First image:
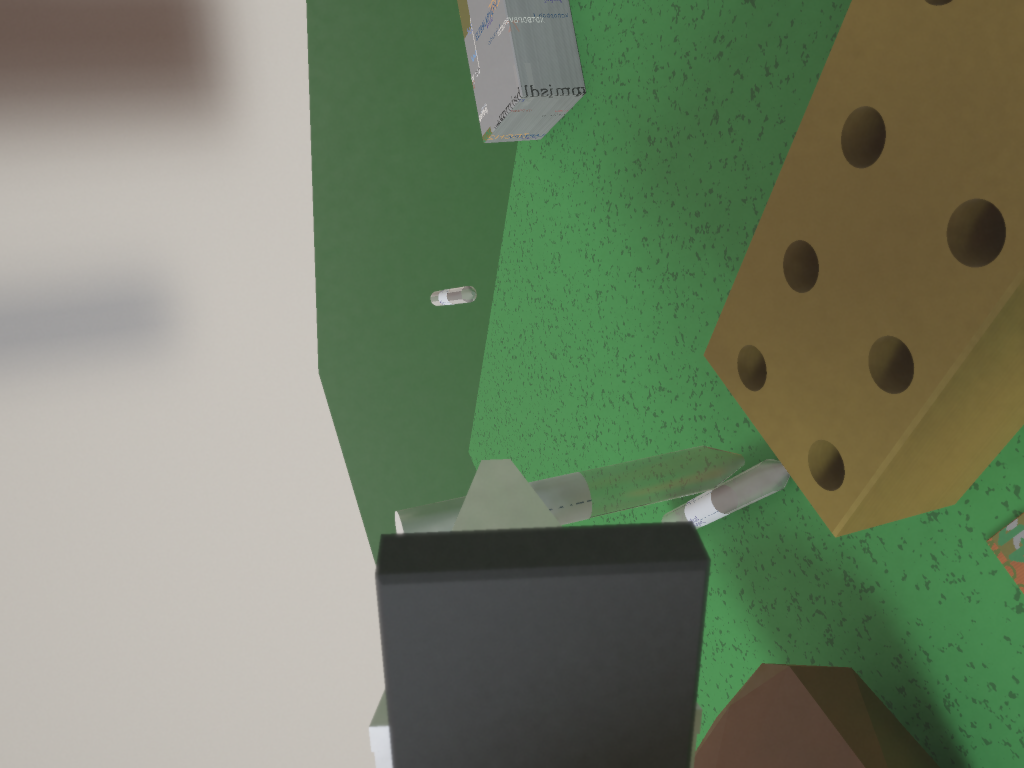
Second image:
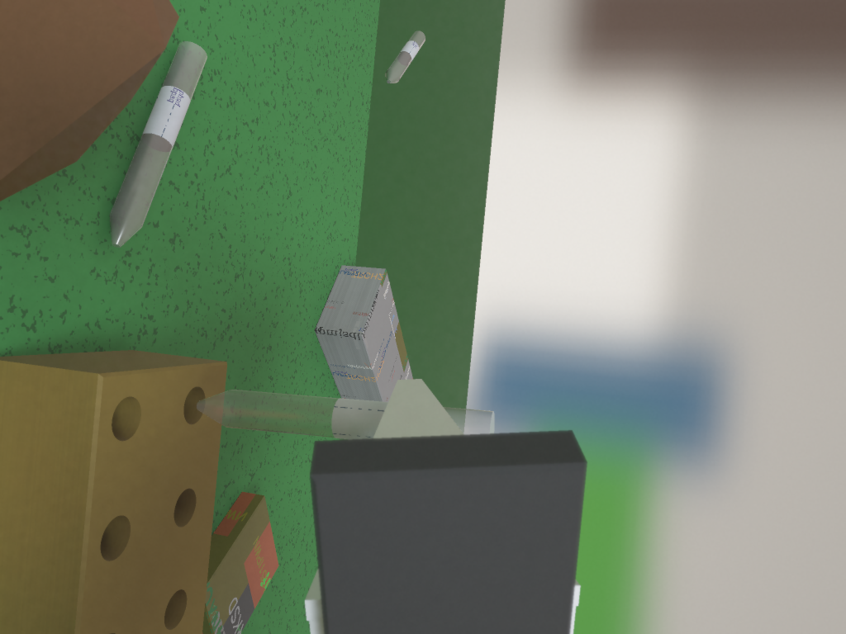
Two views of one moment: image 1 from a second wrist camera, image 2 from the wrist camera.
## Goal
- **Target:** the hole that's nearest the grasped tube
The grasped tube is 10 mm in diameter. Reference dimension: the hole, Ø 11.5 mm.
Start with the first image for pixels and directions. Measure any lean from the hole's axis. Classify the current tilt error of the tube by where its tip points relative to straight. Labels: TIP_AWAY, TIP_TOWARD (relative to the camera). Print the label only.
TIP_TOWARD
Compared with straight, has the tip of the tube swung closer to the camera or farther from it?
closer
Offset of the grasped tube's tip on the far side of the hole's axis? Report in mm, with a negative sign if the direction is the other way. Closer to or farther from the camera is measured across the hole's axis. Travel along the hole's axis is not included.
8.4
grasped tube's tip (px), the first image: (741, 459)
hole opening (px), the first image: (825, 465)
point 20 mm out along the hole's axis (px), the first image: (750, 483)
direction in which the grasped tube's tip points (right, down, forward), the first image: [0.94, -0.17, 0.29]
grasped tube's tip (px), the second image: (199, 405)
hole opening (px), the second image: (126, 418)
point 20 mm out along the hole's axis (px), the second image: (195, 429)
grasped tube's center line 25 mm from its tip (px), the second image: (286, 413)
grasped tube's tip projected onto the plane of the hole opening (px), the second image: (150, 398)
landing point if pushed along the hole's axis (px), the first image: (795, 447)
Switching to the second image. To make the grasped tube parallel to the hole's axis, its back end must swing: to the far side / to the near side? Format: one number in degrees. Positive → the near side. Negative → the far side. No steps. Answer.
1
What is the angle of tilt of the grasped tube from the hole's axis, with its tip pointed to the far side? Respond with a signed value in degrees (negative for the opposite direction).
-1
